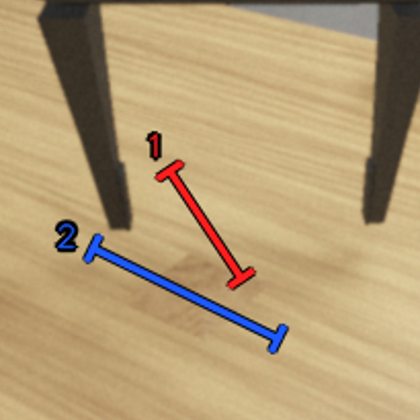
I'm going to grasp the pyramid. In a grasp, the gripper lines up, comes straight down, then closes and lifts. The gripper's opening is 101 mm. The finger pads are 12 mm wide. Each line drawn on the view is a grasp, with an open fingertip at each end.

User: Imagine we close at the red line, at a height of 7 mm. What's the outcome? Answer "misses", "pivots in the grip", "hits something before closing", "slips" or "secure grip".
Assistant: hits something before closing
